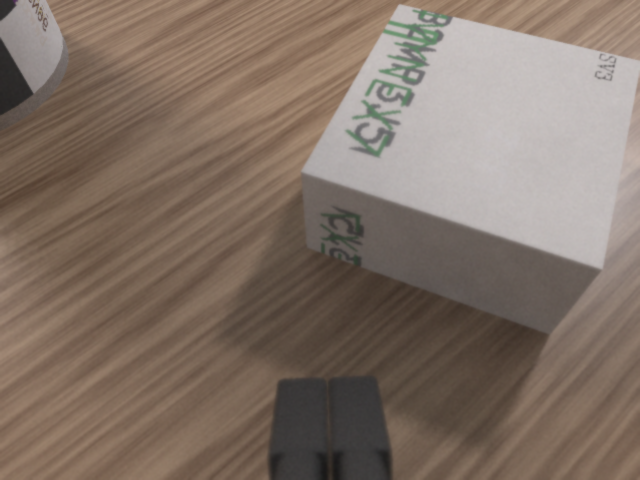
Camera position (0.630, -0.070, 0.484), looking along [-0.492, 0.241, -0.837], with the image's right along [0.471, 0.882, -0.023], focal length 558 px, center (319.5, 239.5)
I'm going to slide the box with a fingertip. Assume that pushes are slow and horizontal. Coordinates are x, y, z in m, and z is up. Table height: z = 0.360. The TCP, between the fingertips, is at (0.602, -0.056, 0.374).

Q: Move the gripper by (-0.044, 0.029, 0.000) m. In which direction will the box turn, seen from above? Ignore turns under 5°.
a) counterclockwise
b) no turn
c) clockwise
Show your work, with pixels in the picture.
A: The push goes from (328, 412) to (345, 199).
In the picture, it goes mostly up.
The center of mass is at (469, 157). Projected to the push's height, it's at (467, 161).
The push's line passes left of the center of mass.
Pushing up, left of the center of mass, turns it clockwise.
Answer: c

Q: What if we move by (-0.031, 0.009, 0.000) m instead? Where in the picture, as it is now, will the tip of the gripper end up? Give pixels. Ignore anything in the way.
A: (295, 273)

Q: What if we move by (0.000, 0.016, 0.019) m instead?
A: (408, 337)

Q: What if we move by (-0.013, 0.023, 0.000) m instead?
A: (393, 309)
